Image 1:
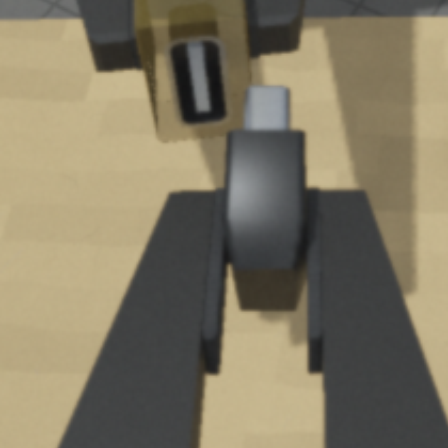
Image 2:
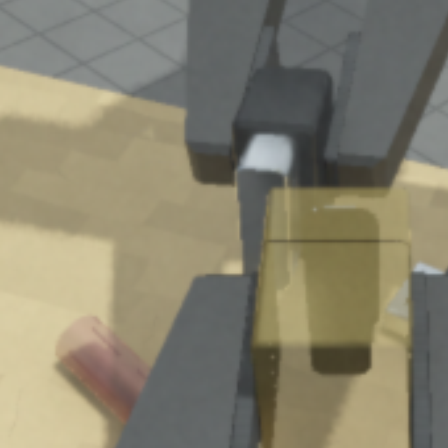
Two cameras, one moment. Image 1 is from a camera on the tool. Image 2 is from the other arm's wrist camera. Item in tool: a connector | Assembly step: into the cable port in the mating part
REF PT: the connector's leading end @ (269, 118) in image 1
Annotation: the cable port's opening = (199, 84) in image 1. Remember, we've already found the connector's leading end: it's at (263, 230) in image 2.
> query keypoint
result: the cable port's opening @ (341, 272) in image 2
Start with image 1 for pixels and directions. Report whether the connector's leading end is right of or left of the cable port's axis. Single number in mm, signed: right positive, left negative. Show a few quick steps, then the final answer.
Leading end at (269, 118), cable port at (199, 84)
Gap along the axis ≈ 8.0 mm
Pushed straight in, it lands at (265, 79)
Its miss has a component of 65.6 px right
Scale that way ≈ 6.05 px/mm
Offset = 65.6 / 6.05 = 10.8 mm
Answer: 10.8
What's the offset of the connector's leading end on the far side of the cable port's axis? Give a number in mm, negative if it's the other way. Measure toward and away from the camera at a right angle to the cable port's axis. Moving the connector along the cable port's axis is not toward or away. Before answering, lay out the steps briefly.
Image 1: leading end at (269, 118), cable port at (199, 84)
Image 2: leading end at (263, 230), cable port at (341, 272)
Let g be the gap along the axis, d the offset away from image 1's camera, and s the offset to the right in image 1
s ≈ 10.8 mm
In image 1 it looks 6.3 mm out along the axis: 0.78 g + 0.63 d - 0.03 s = 6.3
In image 2 it looks 5.1 mm out along the axis: 0.74 g - 0.67 d - 0.04 s = 5.1
Solving: g = 8.0 mm, d = 0.6 mm
Answer: 0.6
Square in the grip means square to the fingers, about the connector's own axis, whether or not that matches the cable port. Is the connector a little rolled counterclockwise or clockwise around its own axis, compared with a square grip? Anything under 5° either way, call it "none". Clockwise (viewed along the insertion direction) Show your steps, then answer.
Across its leading end, its midline runs from (247, 118) to (291, 117)
Square in the fingers, that would run from (247, 118) to (291, 117)
So it's rolled about 0°
Answer: none
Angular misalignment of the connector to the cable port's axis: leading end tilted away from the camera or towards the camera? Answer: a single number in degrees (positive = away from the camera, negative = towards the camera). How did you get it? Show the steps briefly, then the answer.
Leading end at (269, 118)
20 mm back along its center line: (267, 236)
If it were straight, that would be at (283, 227)
The difference has a component of 9.0 px away from the camera
At about 3.49 px/mm, that's 9.0 / 3.49 = 2.6 mm
Its rear end leans asin(2.6 / 20) = 7° that way, so its leading end points towards the camera
Answer: -7
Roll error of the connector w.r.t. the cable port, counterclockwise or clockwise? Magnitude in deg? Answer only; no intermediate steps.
0°
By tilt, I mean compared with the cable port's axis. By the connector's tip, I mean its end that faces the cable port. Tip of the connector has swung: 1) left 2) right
2
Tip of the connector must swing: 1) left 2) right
1
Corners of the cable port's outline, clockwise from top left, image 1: (168, 44), (218, 38), (227, 120), (182, 125)
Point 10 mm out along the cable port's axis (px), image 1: (203, 133)
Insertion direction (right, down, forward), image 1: [-0.14, -0.71, 0.69]
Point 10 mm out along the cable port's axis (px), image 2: (344, 216)
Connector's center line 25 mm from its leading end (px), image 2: (298, 128)
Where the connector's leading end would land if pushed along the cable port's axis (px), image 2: (258, 275)
